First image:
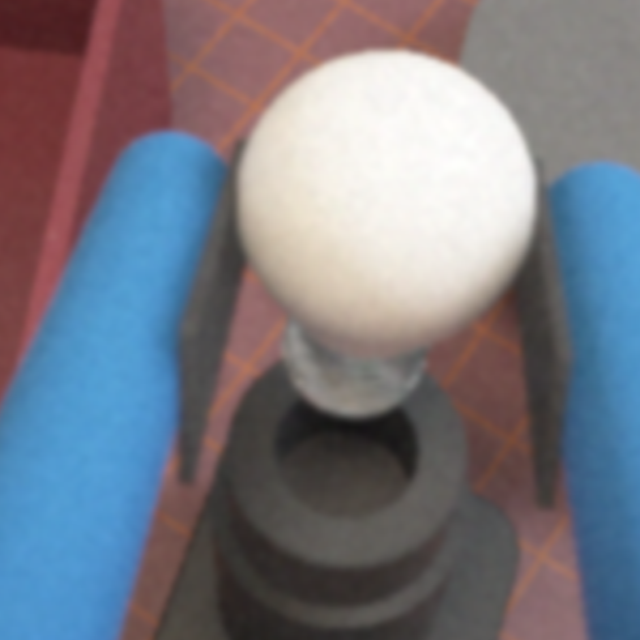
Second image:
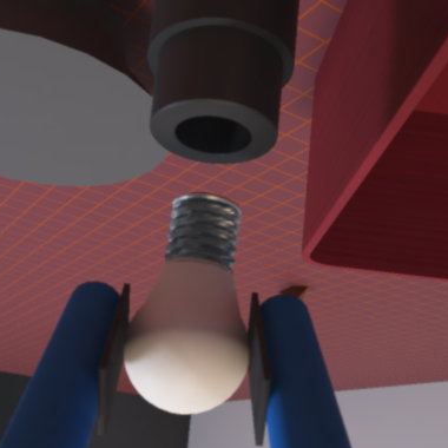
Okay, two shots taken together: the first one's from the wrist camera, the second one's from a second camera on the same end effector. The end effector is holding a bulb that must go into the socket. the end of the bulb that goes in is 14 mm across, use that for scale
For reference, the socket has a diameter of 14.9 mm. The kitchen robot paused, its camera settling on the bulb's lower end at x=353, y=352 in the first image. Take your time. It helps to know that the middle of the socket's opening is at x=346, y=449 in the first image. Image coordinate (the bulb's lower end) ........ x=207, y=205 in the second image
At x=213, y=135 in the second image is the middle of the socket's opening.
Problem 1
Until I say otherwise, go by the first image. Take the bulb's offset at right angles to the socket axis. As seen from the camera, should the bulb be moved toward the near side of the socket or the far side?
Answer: near
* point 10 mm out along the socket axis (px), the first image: x=351, y=411
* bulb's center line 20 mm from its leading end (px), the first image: x=374, y=255
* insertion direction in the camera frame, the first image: [-0.07, 0.44, 0.89]
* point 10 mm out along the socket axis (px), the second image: x=208, y=184
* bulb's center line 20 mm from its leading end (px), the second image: x=193, y=303
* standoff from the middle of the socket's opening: 12.1 mm
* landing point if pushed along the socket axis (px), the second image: x=213, y=148
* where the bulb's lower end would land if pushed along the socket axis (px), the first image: x=347, y=401

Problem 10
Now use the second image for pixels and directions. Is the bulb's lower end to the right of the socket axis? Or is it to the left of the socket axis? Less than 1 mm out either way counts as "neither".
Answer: neither
